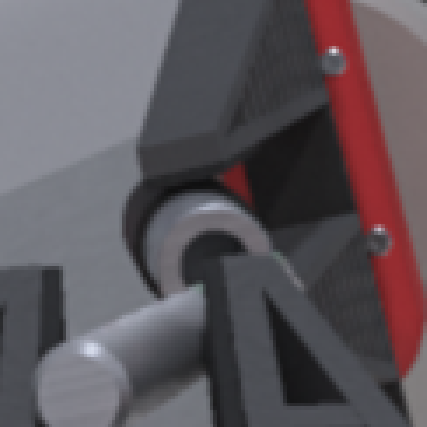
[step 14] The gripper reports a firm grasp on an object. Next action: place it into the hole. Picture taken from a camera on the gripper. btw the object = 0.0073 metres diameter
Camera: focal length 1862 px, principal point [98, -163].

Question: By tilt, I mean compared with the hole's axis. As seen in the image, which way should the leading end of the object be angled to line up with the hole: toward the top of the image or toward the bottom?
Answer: top

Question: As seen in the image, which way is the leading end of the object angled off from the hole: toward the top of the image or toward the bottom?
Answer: bottom

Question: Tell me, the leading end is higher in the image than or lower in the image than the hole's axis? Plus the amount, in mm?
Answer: higher, 0.5 mm

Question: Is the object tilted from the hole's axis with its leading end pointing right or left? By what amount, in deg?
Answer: right, 18°

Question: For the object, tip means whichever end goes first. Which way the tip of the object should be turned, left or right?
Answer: It should be turned to the left.

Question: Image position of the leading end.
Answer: [282, 283]

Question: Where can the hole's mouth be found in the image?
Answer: [216, 266]

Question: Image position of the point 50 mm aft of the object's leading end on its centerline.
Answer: [181, 339]

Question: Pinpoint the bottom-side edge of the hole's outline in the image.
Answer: [216, 303]

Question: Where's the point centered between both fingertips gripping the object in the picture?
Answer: [135, 320]

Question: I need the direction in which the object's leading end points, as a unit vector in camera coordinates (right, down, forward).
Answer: [0.27, 0.13, 0.95]

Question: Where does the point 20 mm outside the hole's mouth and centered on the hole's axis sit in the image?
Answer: [234, 287]

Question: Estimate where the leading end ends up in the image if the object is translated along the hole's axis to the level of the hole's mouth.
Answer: [258, 261]

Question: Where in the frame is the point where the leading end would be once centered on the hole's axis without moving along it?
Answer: [235, 288]
